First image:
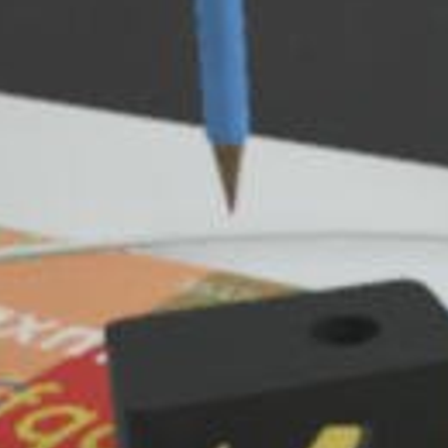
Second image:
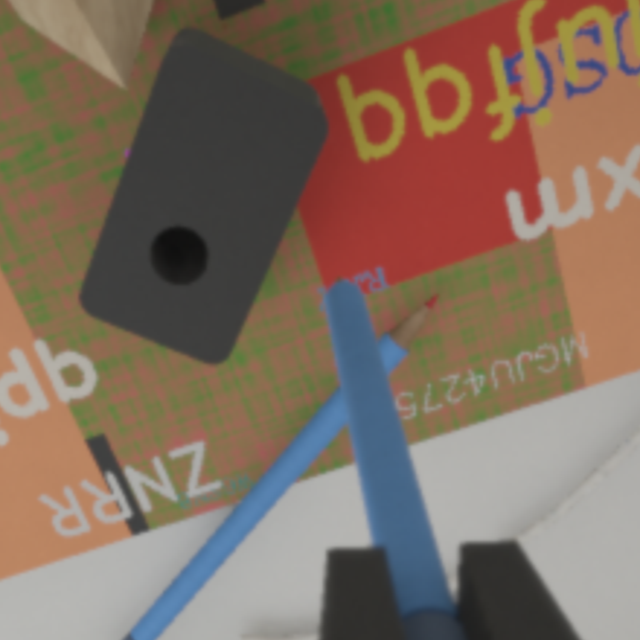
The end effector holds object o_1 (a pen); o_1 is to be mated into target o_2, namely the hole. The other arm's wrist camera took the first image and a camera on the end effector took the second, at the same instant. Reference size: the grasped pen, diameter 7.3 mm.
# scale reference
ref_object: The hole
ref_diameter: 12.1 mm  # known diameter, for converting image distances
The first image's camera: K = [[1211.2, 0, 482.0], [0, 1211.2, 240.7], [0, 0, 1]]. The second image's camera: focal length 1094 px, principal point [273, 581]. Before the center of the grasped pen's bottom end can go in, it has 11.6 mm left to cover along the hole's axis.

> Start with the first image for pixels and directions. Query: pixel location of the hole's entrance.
[344, 329]
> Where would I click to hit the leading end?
[232, 214]
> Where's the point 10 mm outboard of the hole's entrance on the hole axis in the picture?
[343, 273]
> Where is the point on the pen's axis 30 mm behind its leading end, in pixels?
[221, 47]
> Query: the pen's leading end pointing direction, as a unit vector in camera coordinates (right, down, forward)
[-0.02, 0.93, 0.36]
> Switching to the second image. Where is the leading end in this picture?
[338, 277]
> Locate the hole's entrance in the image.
[179, 256]
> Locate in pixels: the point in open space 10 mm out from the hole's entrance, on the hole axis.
[176, 270]
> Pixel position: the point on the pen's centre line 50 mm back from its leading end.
[361, 372]
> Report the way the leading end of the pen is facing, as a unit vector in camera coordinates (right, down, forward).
[-0.02, -0.53, 0.85]
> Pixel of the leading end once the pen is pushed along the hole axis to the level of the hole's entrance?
[334, 260]
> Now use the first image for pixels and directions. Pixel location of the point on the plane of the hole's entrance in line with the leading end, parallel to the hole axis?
[235, 274]
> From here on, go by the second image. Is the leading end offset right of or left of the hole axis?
Right
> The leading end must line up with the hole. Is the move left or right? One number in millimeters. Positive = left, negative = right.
31.5
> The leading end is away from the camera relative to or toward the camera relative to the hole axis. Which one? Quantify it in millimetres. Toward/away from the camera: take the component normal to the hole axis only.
Away, 2.0 mm
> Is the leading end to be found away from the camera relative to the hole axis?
Yes
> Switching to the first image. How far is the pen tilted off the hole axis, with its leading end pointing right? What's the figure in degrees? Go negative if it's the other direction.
0
